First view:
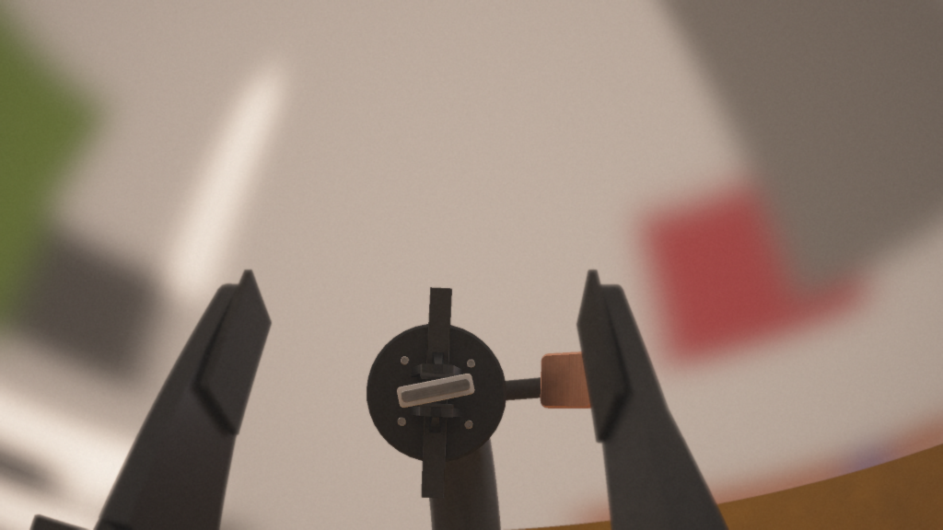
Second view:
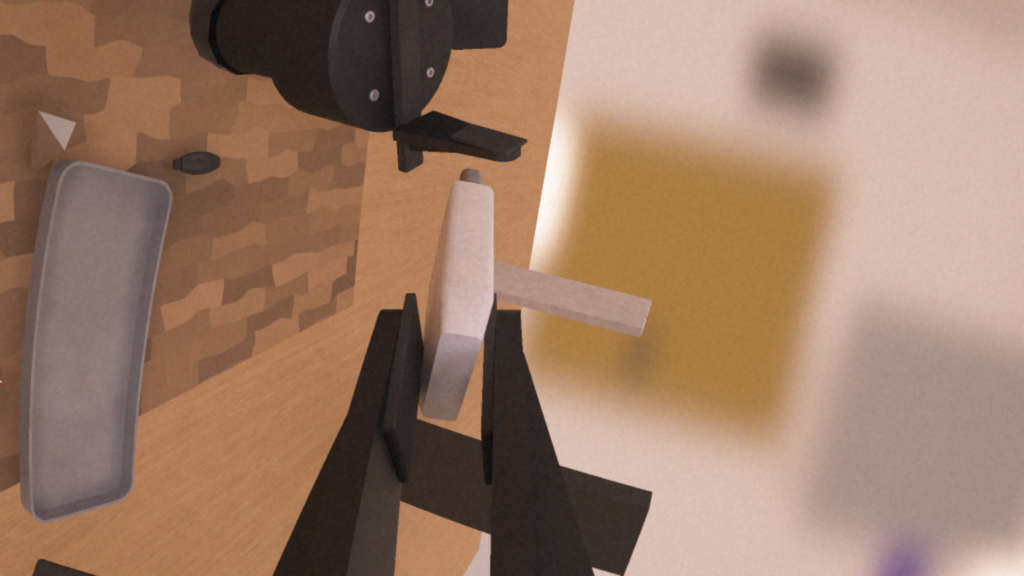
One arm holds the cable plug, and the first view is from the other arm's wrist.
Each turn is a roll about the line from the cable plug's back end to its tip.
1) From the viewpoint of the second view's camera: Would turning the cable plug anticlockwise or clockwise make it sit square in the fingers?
anticlockwise
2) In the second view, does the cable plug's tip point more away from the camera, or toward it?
away
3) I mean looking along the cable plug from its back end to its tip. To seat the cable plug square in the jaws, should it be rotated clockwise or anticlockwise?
anticlockwise
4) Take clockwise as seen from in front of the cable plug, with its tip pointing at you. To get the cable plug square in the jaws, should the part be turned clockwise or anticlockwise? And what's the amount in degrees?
14° clockwise
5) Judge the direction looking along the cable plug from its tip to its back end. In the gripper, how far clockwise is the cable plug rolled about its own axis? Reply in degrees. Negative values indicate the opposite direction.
-14
